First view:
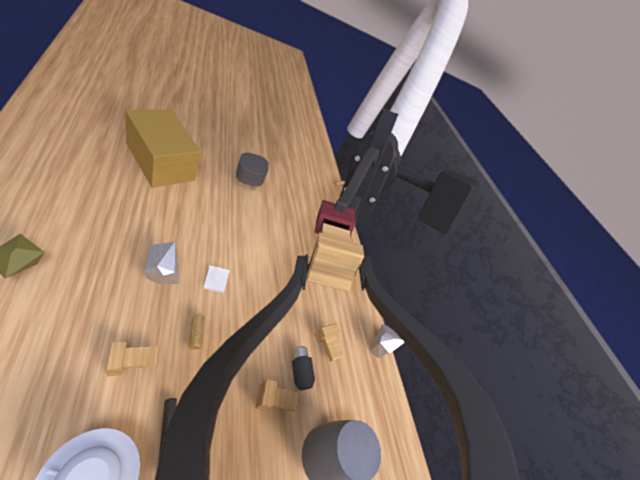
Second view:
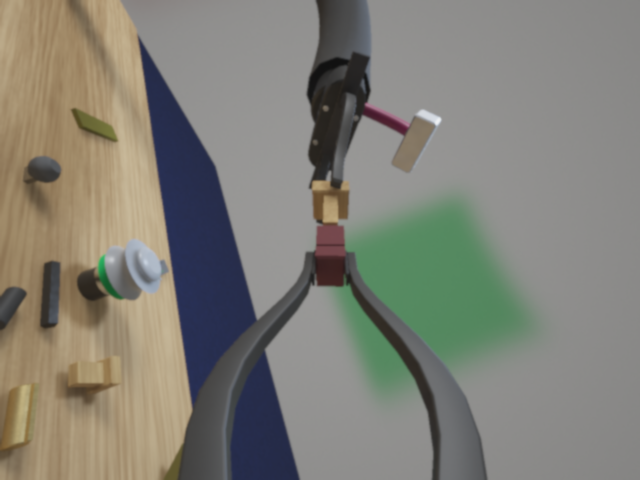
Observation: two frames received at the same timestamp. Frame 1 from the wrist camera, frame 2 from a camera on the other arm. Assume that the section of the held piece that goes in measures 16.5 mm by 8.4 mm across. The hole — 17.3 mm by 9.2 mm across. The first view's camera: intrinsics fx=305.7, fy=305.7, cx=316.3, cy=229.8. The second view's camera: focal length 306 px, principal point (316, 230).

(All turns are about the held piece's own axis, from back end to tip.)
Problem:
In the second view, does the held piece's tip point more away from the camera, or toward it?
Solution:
Toward

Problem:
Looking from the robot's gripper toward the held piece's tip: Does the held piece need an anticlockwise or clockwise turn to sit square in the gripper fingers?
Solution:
Anticlockwise

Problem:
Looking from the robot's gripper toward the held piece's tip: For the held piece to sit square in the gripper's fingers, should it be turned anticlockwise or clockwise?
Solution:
Anticlockwise
